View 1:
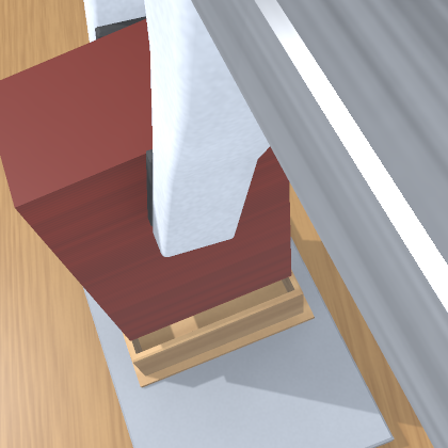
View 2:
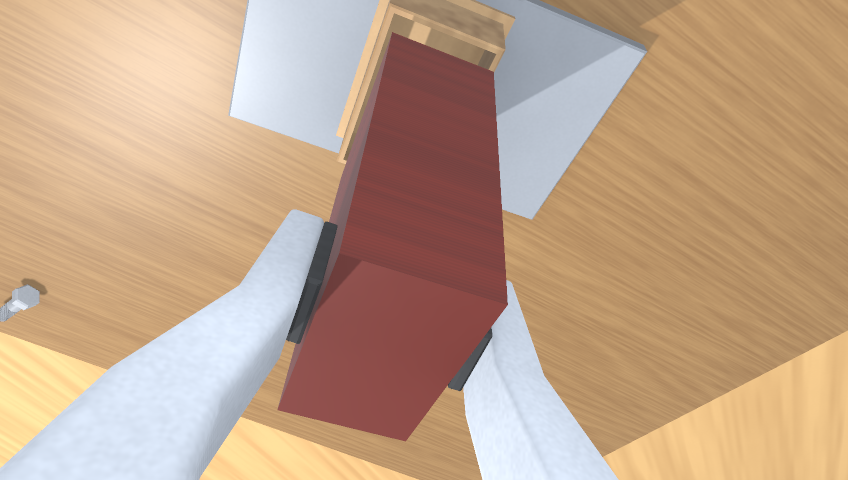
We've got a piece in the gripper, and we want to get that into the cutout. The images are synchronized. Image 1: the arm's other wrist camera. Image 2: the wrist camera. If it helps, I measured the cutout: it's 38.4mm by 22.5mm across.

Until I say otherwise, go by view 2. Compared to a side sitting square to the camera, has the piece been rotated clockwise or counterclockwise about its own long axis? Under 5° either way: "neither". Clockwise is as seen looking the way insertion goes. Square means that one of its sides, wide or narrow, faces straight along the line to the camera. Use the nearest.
clockwise

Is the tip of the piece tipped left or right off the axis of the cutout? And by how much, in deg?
0°

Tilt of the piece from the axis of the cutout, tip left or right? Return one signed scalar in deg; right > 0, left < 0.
0

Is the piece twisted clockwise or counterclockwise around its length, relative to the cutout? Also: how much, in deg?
0°

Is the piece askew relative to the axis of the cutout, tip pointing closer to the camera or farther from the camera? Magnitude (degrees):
0°

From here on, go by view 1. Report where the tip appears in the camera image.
(193, 266)

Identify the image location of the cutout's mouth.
(197, 279)

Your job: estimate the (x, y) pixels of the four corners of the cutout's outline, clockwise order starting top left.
(107, 269), (255, 209), (294, 289), (136, 354)

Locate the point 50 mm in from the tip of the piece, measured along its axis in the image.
(142, 137)

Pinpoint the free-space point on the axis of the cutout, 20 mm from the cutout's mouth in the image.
(183, 243)

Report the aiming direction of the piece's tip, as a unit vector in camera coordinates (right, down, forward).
[0.19, 0.40, 0.90]

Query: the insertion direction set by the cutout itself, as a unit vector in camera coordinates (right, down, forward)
[0.19, 0.40, 0.89]

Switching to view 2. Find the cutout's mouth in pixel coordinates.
(413, 111)

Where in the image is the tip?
(411, 128)

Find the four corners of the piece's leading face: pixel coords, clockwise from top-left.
(392, 32), (493, 71), (426, 205), (341, 176)

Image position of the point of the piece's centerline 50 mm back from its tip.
(386, 305)

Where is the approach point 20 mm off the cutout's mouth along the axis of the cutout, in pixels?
(406, 162)

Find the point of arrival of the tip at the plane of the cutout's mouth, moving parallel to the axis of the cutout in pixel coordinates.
(414, 110)

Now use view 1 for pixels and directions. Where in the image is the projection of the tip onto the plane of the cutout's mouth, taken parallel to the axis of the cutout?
(198, 279)
